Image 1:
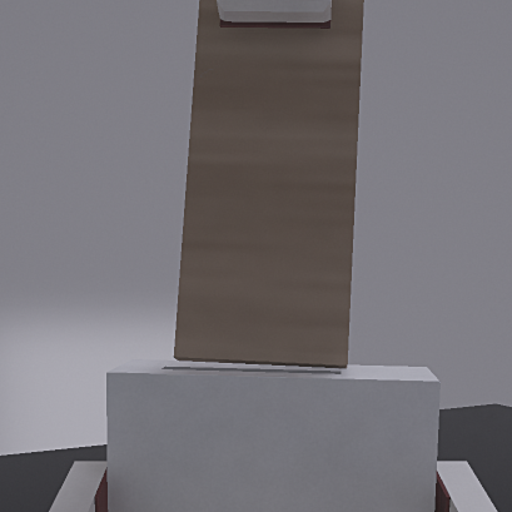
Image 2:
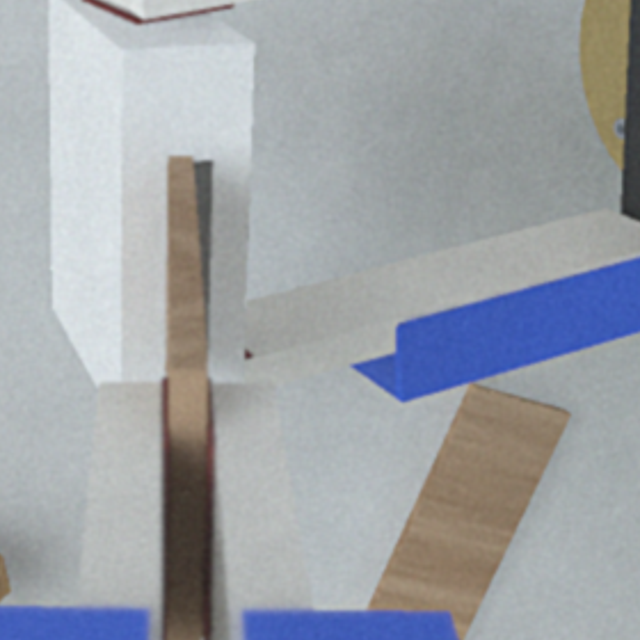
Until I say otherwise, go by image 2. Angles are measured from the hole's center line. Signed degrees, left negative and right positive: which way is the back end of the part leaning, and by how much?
-15°
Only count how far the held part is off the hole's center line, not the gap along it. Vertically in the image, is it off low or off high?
High
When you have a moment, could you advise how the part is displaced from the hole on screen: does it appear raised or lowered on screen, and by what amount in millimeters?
Raised, 1.6 mm
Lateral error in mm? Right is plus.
-3.5 mm
